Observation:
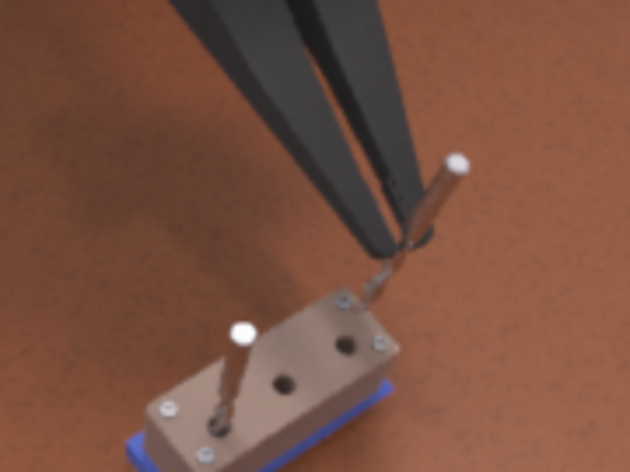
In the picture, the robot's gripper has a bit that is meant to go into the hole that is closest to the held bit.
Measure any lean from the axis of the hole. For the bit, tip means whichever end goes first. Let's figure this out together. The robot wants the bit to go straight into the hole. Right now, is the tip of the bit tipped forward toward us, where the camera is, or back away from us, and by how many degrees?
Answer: Forward toward us, 3 degrees.
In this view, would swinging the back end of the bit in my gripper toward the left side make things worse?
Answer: No
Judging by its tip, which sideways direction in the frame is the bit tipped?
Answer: Left
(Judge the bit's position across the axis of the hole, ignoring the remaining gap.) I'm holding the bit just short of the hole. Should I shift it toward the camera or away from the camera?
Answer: I should shift it toward the camera.
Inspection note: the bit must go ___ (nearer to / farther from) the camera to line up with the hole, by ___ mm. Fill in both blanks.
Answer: Nearer to, 3.4 mm
